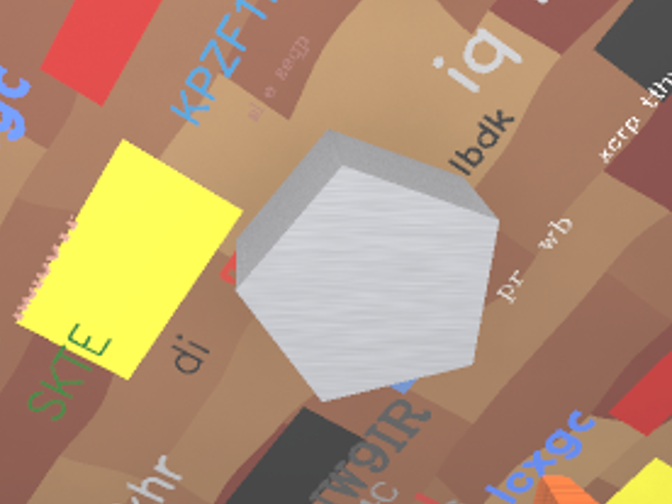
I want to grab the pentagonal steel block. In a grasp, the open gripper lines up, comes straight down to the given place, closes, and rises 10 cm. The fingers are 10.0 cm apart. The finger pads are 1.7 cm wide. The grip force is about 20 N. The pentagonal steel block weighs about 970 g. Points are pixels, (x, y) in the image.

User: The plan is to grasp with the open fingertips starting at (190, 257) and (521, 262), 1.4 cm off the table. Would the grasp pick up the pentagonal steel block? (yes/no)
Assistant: yes
